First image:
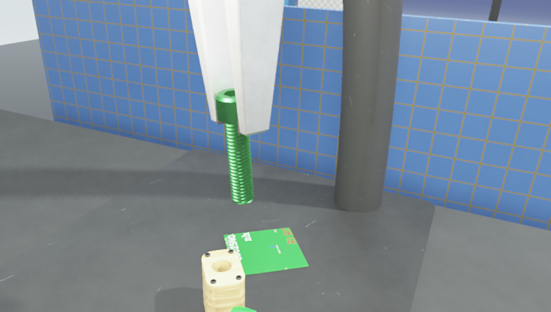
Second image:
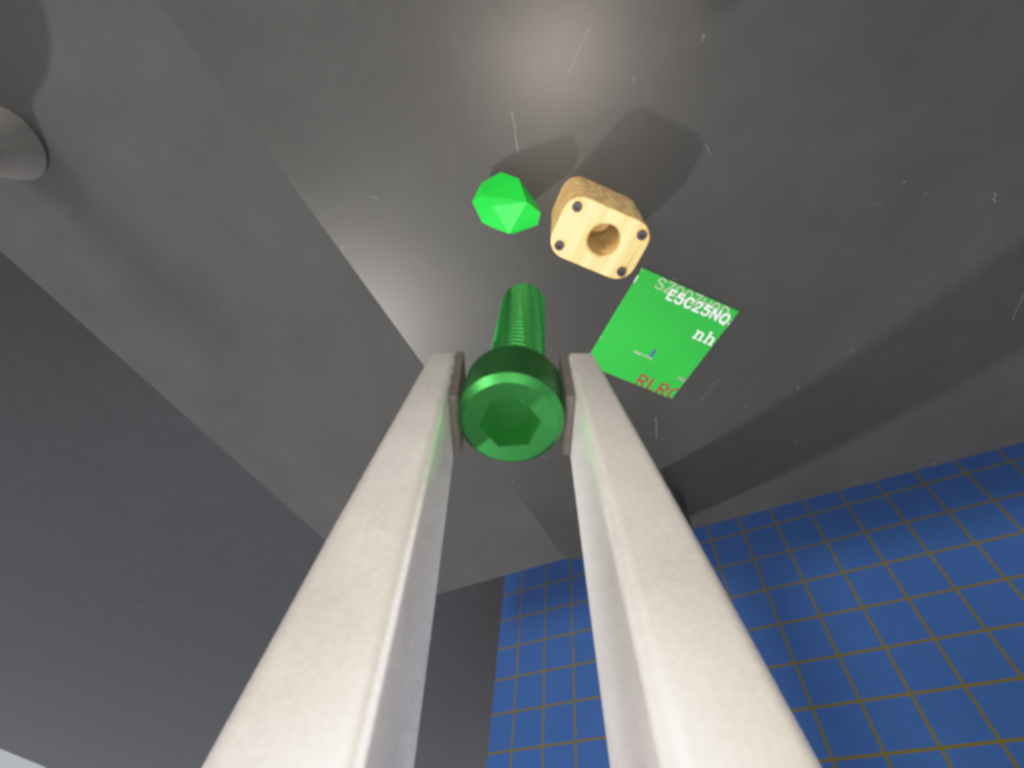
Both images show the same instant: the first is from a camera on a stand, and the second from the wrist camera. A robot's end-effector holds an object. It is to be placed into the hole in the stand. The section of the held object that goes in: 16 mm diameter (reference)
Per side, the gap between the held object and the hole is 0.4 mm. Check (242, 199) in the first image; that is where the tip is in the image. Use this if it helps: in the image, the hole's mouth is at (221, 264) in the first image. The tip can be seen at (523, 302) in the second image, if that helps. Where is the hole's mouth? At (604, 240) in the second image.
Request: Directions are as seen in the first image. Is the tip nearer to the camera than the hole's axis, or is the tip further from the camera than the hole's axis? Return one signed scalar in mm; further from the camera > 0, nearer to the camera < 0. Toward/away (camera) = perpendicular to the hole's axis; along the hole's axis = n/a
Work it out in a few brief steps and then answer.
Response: The first image: tip at (242, 199), hole at (221, 264)
The second image: tip at (523, 302), hole at (604, 240)
Let g be the gap along the axis, d the offset away from the first image's camera, and s the offset to the right in the first image
s ≈ 17.0 mm
In the first image it looks 44.4 mm out along the axis: 0.79 g + 0.62 d - 0.02 s = 44.4
In the second image it looks -33.4 mm across the axis (right is positive): 0.62 d - 0.78 s = -33.4
Solving: g = 82.1 mm, d = -32.5 mm
Final answer: -32.5
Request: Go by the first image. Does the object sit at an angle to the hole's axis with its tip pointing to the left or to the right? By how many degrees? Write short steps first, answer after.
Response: Tip at (242, 199)
50 mm back along its center line: (237, 134)
If it were straight, that would be at (243, 133)
The difference has a component of 5.5 px to the left
At about 1.52 px/mm, that's 5.5 / 1.52 = 3.6 mm
Its rear end leans asin(3.6 / 50) = 4° that way, so its tip points to the right
Final answer: 4° right
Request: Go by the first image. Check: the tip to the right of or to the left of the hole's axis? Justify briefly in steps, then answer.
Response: Tip at (242, 199), hole at (221, 264)
Gap along the axis ≈ 82.4 mm
Pushed straight in, it lands at (242, 290)
Its miss has a component of 20.9 px to the right
Scale that way ≈ 1.23 px/mm
Offset = 20.9 / 1.23 = 17.0 mm
Final answer: Right
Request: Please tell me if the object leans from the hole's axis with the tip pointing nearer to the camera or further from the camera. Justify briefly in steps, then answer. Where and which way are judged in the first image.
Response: If it were straight, the object would be seen about 60° from end-on
It's seen about 58° from end-on
Its rear end leans 60 - 58 = 2° nearer to the camera, so its tip points further from the camera
Final answer: Further
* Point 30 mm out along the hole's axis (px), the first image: (220, 235)
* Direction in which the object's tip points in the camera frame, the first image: [0.04, 0.89, 0.45]
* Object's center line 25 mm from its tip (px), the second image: (520, 330)
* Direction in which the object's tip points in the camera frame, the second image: [0.06, -0.50, 0.87]
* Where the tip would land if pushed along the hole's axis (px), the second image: (532, 234)
